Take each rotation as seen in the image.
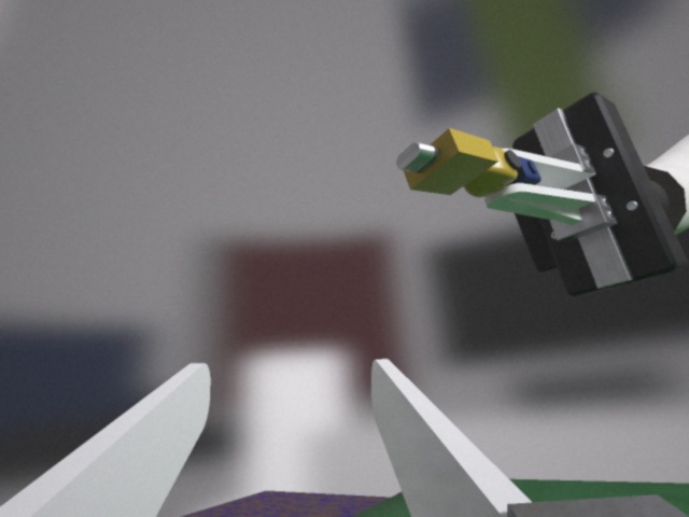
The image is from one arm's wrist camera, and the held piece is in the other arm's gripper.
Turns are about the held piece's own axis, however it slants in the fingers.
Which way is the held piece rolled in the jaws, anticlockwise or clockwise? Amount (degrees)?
5 degrees anticlockwise

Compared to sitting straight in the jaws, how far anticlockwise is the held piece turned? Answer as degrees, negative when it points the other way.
+5
